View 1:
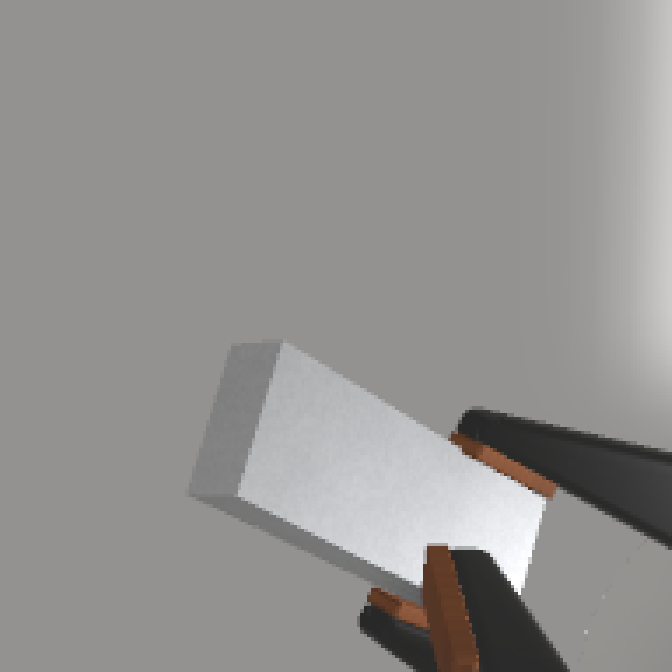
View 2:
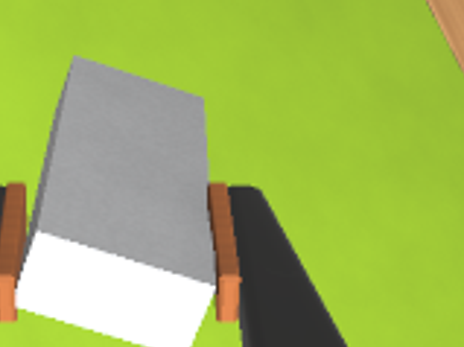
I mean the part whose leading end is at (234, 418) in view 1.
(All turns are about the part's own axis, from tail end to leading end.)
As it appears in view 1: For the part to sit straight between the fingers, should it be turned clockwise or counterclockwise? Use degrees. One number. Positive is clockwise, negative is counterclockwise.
18.4

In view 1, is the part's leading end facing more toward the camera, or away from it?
Toward

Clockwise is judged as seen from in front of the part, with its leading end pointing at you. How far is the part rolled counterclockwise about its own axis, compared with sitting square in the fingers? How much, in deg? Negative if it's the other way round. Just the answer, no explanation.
18.4

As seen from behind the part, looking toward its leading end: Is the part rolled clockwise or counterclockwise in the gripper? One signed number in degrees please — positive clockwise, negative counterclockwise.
18.4
